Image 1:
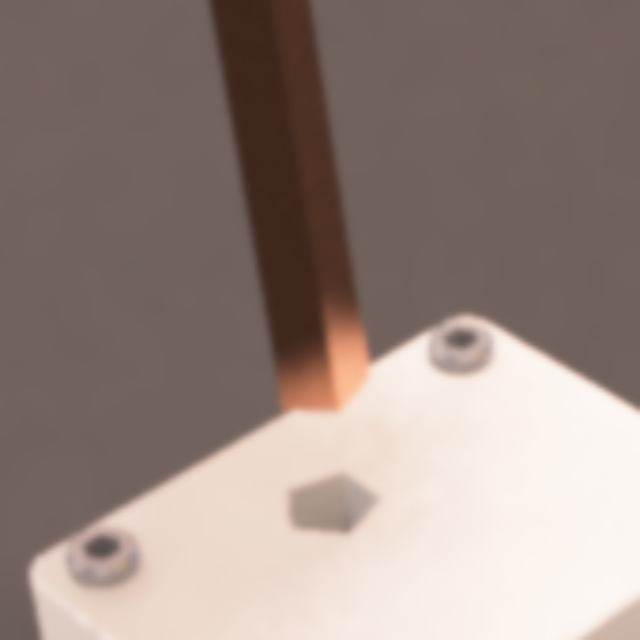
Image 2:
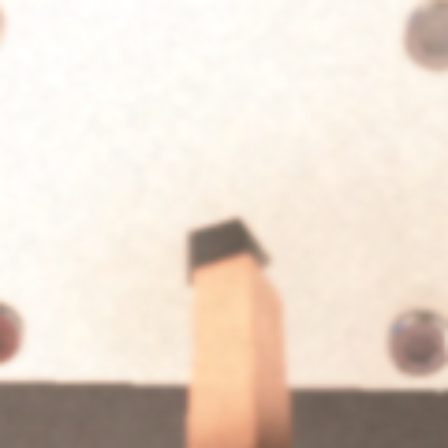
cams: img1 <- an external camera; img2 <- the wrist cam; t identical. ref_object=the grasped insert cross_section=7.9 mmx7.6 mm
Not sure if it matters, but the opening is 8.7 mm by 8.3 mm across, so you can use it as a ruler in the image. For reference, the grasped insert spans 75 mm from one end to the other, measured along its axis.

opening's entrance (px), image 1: (330, 504)
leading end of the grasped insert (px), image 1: (320, 387)
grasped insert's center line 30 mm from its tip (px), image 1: (270, 87)
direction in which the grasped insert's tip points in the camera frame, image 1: [0.13, 0.83, 0.55]
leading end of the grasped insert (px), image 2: (234, 296)
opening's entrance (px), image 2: (224, 259)
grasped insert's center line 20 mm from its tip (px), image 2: (235, 401)
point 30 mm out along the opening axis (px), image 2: (204, 406)
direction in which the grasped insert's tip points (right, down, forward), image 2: [0.00, -0.52, 0.85]
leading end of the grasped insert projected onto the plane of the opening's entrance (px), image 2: (242, 229)
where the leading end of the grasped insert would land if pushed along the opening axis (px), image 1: (338, 528)
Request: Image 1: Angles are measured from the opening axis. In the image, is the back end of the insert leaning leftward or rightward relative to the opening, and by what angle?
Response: Leftward, 2°
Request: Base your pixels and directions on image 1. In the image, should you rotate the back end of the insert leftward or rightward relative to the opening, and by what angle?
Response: Rightward, 2°
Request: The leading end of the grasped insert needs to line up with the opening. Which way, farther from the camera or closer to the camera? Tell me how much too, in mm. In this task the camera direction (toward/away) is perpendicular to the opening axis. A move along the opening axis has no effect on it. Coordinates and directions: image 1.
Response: farther, 3.4 mm
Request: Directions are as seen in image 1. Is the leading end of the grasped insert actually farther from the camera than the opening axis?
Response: no
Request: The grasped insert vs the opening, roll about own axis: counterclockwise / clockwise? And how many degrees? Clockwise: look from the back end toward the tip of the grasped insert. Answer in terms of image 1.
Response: counterclockwise, 1°
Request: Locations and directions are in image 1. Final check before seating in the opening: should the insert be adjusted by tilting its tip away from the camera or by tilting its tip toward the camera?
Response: It should be adjusted by tilting its tip 2° toward the camera.
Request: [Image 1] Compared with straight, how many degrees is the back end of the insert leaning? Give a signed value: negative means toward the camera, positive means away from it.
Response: -2°
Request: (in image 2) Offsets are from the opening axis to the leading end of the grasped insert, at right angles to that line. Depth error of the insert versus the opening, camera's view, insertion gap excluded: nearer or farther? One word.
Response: nearer
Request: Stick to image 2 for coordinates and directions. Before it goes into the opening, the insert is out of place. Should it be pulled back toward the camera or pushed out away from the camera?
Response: Pushed out
